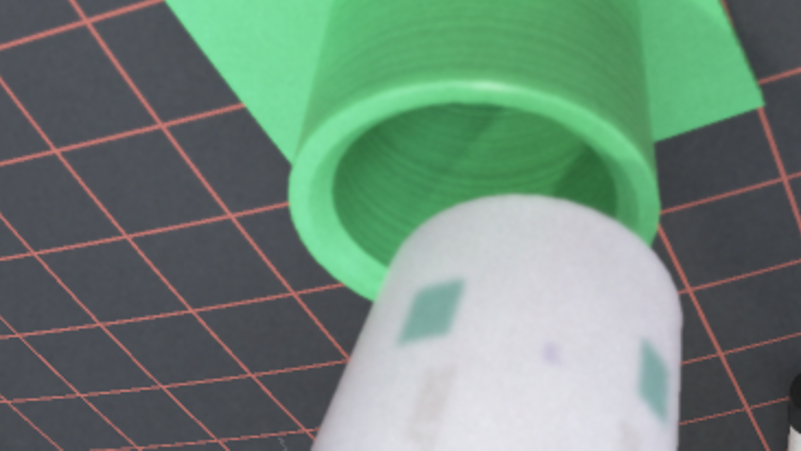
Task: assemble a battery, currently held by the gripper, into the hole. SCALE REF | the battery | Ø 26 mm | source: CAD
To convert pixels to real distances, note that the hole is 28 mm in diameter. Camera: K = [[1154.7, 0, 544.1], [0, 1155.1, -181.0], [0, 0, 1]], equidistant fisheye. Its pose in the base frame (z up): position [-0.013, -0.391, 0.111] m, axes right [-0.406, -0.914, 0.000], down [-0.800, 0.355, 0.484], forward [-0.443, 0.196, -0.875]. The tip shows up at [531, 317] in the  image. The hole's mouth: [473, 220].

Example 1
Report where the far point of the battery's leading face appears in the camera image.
[520, 422]
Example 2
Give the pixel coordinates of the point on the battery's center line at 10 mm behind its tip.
[514, 390]
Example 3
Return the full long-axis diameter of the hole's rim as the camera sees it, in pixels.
289 px
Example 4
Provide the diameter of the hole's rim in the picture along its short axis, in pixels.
186 px
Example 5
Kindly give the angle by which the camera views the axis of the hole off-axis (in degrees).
49 degrees
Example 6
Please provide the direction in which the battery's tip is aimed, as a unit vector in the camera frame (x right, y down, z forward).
[0.12, -0.22, 0.97]
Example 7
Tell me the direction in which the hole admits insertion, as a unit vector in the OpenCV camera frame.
[0.00, -0.48, 0.87]
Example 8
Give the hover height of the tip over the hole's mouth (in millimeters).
13.5 mm
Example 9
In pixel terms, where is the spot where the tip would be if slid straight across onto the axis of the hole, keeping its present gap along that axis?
[466, 331]
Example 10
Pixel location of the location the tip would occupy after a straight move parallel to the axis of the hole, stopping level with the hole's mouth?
[532, 205]
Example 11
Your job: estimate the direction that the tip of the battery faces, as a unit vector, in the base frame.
[-0.30, 0.00, -0.95]
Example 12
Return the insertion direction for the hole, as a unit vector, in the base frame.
[0.00, 0.00, -1.00]
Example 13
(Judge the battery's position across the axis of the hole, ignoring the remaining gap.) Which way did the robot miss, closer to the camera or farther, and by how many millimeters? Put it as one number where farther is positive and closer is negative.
-2.6 mm
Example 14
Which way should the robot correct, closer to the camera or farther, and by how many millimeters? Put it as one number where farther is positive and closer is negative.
+2.6 mm
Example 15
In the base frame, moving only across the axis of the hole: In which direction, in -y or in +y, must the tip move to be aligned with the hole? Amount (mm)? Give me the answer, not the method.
+y, 6.2 mm
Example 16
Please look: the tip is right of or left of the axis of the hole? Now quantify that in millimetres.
right, 5.6 mm
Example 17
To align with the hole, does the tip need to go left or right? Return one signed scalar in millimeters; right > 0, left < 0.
-5.6
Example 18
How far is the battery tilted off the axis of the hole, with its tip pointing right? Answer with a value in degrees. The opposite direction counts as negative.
8
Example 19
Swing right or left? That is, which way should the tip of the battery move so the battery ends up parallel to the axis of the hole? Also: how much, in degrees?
left, 8 degrees
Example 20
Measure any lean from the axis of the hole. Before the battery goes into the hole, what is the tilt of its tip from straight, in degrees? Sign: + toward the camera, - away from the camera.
-16°
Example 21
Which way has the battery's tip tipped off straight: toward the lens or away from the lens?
Away from the lens, by 16°.
